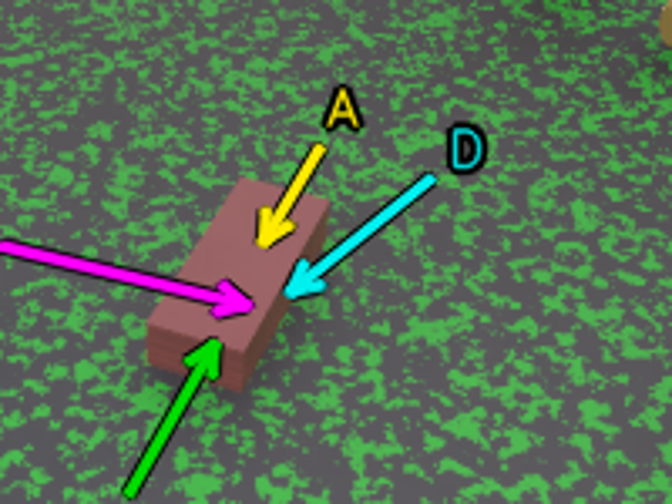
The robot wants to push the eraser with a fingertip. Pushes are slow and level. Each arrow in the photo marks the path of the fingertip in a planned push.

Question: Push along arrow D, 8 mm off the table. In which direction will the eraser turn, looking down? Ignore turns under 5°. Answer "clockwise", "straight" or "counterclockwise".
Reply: straight
